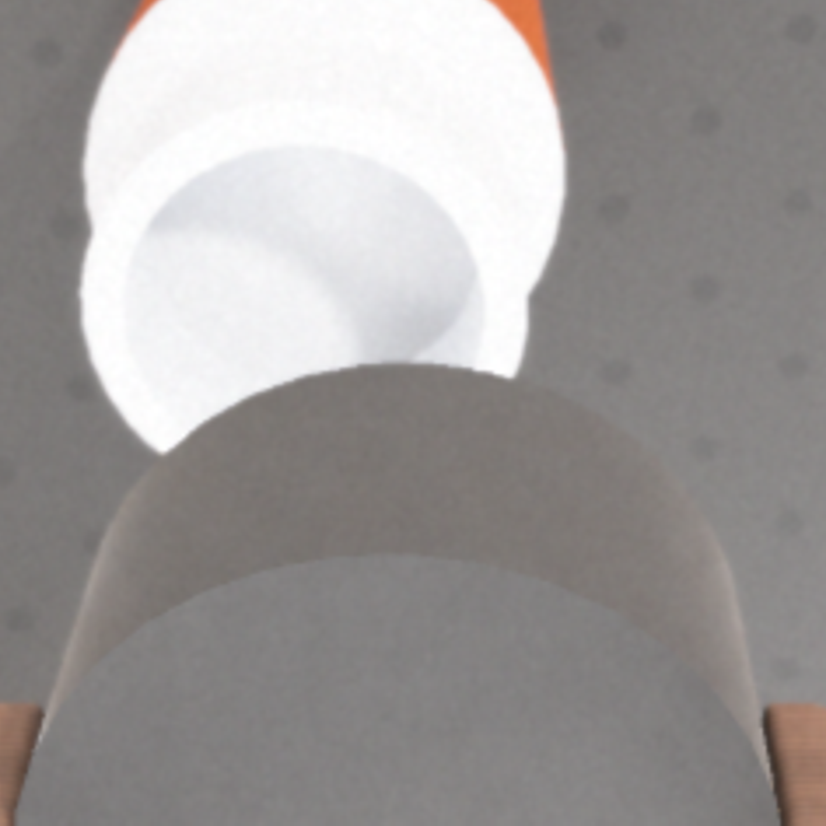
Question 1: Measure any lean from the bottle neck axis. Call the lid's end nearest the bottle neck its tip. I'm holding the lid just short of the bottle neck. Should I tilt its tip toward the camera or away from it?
Away from the camera.

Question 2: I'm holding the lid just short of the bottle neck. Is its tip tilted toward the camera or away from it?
Toward the camera.

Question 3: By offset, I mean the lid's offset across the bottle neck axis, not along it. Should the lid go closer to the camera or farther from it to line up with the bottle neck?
Closer

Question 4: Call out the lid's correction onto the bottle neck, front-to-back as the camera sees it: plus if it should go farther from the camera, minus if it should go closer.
-3.2 mm

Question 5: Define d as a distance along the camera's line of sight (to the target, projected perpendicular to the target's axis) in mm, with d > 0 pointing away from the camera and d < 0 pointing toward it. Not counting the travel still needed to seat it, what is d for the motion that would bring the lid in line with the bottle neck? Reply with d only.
-3.2

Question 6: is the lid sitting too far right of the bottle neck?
yes
